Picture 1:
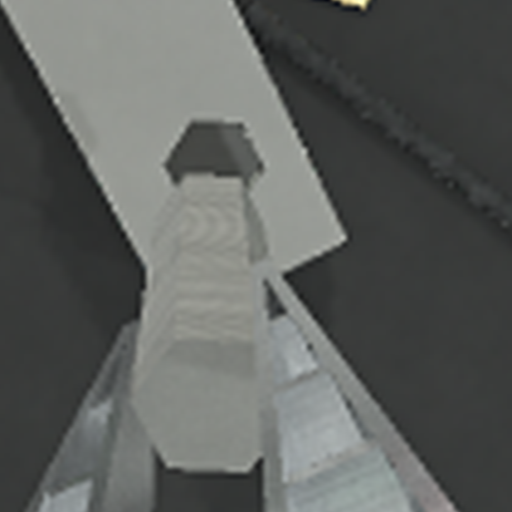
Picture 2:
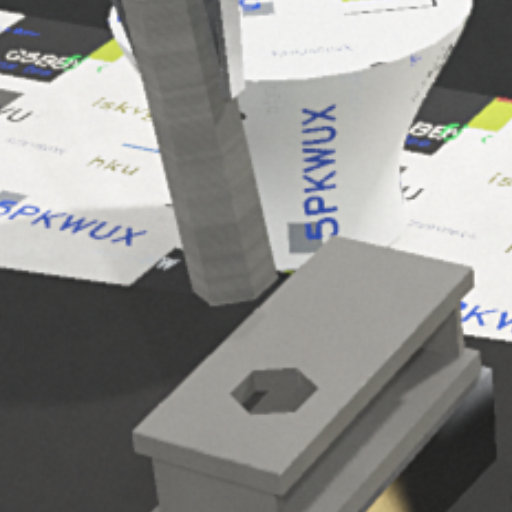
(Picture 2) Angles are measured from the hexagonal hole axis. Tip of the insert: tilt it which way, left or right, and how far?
5.3° to the left

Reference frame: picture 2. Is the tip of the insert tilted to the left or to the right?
The tip is tilted to the right.

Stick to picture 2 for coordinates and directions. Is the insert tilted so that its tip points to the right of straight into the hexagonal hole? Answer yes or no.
yes

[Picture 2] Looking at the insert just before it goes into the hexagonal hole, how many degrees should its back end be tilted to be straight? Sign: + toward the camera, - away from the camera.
+3.9°

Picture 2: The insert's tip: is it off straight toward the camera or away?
Toward, by 3.9°.

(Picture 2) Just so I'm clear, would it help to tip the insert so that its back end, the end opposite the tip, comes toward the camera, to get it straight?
Yes

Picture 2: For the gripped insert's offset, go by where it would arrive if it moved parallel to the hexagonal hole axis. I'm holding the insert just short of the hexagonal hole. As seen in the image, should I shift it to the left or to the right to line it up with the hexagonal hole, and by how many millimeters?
To the right, 6.1 mm

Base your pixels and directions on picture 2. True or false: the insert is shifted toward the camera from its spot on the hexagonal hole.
False

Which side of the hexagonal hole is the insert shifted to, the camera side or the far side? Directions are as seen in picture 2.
The far side, 1.9 mm.
